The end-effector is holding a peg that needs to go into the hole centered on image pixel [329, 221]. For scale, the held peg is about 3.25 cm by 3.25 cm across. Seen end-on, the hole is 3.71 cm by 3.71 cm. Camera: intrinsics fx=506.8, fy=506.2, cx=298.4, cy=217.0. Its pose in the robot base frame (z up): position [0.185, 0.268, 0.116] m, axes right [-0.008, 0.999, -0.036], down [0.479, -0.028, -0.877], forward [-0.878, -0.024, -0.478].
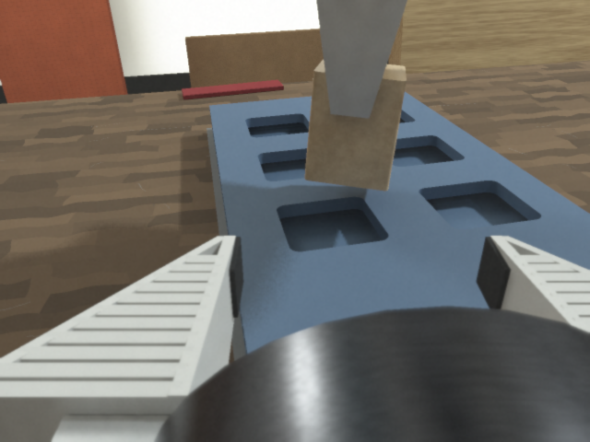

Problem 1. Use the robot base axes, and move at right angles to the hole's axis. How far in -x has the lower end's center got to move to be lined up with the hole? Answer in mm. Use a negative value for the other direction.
-21
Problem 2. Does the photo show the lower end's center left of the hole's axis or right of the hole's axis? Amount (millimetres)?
Right, 8 mm
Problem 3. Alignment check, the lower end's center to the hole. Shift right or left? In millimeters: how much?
Left, 8 mm
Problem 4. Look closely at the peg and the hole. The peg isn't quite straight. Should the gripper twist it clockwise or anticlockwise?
anticlockwise
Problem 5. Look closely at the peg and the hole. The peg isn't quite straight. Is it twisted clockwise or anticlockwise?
clockwise
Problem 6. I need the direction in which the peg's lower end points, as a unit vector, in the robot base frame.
[0.04, -0.11, -0.99]
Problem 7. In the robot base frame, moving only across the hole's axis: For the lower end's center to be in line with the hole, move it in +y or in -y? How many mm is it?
-y, 9 mm
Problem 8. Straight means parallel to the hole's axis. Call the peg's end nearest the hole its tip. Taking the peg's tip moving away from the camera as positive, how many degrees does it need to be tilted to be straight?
3°
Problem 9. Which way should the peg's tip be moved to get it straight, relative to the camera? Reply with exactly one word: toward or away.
away
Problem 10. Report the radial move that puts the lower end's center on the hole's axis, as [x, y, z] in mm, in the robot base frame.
[20.6, -9.0, 0.0]
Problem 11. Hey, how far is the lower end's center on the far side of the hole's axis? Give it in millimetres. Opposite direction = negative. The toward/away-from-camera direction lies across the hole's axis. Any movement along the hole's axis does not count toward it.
21
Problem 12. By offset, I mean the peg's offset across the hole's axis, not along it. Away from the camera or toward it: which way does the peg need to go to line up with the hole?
toward
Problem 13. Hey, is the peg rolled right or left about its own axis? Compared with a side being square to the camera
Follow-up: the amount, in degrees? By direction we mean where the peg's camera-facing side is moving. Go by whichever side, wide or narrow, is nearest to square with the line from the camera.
Left, 2°
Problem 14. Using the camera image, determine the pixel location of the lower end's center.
[348, 171]
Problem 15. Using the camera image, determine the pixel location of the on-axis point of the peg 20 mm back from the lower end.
[355, 123]
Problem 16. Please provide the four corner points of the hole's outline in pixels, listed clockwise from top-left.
[274, 206], [361, 195], [391, 239], [291, 253]
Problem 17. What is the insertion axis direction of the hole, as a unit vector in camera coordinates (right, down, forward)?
[0.04, 0.88, 0.48]
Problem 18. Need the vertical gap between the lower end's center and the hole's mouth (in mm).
12 mm
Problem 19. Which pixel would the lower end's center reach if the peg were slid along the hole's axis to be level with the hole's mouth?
[348, 197]
